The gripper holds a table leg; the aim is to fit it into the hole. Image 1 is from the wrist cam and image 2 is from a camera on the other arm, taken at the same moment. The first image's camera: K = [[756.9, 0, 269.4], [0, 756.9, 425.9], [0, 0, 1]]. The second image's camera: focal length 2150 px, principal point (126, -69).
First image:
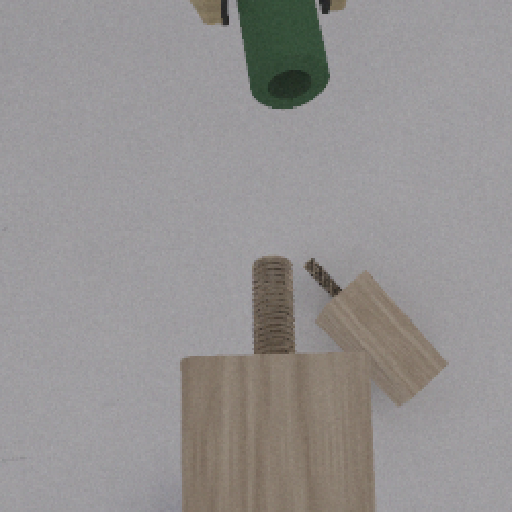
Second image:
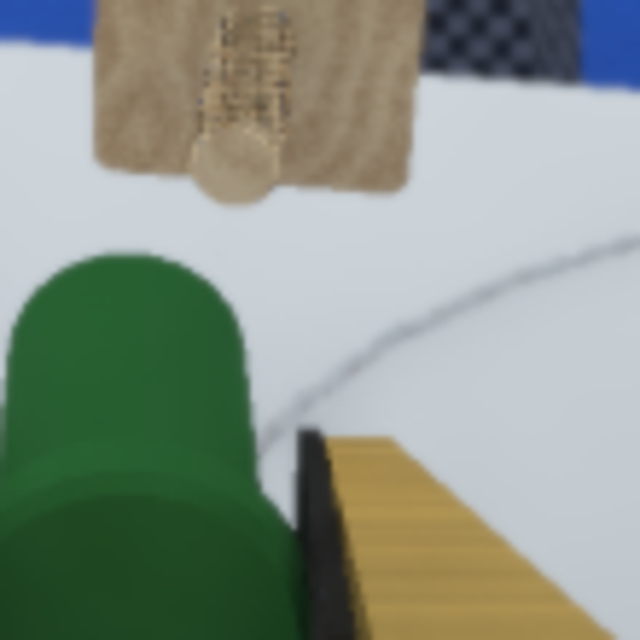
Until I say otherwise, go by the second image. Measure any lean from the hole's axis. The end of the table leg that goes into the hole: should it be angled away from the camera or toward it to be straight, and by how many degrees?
Toward the camera, 5°
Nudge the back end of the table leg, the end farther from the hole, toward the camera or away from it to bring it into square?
Away from it
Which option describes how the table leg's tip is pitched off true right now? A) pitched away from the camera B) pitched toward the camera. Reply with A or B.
A
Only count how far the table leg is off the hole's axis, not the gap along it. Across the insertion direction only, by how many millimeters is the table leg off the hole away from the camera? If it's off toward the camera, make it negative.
+2.1 mm
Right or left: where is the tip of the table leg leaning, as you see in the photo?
left
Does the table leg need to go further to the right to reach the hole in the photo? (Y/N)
N
